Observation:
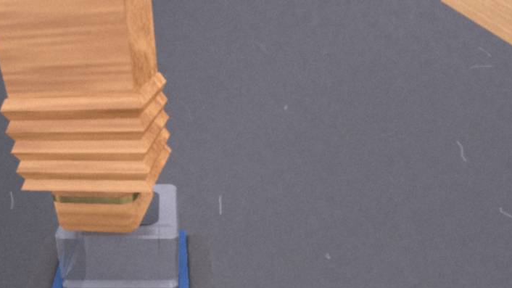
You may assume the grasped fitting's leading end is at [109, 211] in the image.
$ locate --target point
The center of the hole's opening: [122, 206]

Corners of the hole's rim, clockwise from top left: [92, 190], [159, 190], [158, 225], [78, 225]
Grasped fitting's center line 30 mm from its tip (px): [78, 20]
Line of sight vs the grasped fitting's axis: 62°
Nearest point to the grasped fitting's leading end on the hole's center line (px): [121, 194]
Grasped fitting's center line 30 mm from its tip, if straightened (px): [94, 20]
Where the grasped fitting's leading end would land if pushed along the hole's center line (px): [110, 224]
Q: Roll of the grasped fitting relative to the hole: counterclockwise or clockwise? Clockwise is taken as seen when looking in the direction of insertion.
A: Clockwise
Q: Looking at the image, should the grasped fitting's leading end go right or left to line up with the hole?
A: Right
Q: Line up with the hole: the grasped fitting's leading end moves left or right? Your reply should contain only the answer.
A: Right
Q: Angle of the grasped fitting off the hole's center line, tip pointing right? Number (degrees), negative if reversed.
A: 4
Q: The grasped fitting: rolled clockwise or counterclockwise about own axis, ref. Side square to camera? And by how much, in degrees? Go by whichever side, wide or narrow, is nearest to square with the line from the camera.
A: Clockwise, 23°
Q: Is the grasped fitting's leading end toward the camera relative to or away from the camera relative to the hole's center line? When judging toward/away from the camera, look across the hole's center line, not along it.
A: Toward
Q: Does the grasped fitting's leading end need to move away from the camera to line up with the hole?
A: Yes
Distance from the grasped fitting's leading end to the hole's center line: 6.9 mm
